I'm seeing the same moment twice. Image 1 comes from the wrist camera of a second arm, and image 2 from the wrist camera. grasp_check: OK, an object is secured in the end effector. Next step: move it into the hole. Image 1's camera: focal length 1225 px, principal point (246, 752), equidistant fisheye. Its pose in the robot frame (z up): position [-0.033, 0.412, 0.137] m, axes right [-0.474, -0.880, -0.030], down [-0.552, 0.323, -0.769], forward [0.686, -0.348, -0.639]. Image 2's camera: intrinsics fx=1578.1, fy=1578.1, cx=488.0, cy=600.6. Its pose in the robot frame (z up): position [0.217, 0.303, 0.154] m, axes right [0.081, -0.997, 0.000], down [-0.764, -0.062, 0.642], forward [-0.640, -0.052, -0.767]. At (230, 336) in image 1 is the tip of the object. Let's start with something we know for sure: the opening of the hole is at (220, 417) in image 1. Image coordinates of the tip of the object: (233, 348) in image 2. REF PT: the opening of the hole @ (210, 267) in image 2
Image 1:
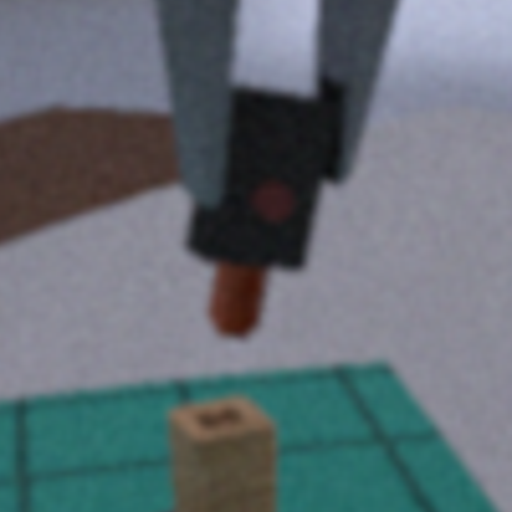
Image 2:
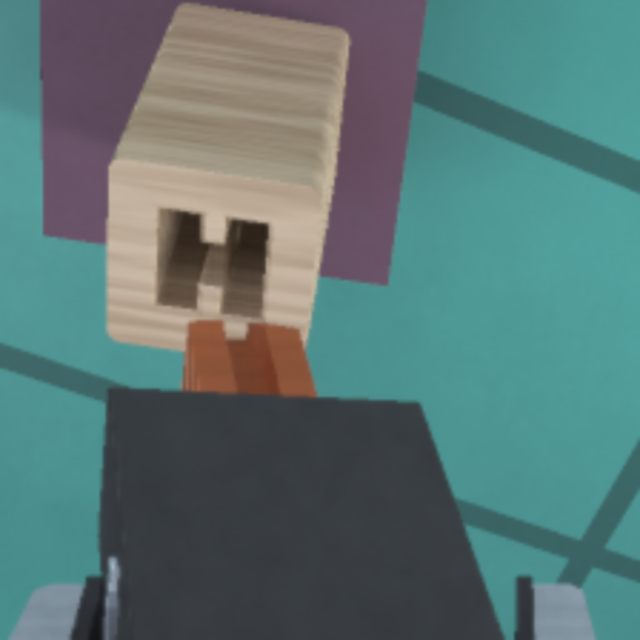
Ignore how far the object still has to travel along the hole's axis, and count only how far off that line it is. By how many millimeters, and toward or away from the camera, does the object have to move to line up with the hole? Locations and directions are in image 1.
3.4 mm toward the camera.
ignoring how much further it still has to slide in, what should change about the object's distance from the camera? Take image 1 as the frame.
make it closer
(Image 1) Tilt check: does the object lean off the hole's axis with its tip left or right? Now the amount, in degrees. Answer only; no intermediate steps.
12.1° left
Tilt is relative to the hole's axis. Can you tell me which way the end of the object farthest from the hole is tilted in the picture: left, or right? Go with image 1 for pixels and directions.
Right
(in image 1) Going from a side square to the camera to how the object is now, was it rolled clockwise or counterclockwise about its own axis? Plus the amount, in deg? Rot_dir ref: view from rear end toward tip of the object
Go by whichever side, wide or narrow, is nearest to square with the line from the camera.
Hard to tell from this view: probably between 8.0° clockwise and 51.0° counterclockwise. A closer look or another angle would help.
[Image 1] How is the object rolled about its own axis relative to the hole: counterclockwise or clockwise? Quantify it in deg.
2.5° clockwise
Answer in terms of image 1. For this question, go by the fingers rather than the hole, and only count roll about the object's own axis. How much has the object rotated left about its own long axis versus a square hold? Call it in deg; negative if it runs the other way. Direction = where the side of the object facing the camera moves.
12.0
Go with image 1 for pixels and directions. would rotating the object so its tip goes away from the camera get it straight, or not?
yes
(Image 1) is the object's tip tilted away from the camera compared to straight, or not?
no
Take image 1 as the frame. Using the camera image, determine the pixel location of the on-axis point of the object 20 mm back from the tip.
(249, 231)
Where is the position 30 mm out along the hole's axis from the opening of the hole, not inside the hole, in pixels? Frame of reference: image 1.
(213, 264)
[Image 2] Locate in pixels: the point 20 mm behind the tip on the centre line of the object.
(269, 522)
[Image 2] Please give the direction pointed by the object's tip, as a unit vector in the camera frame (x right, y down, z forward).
[-0.23, -0.64, 0.73]
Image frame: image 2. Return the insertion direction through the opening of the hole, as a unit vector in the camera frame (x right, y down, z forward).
[0.00, -0.64, 0.77]
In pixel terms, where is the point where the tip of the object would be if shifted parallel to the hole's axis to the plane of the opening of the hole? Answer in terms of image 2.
(257, 247)
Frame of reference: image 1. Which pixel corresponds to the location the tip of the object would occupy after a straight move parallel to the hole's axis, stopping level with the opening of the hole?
(233, 409)
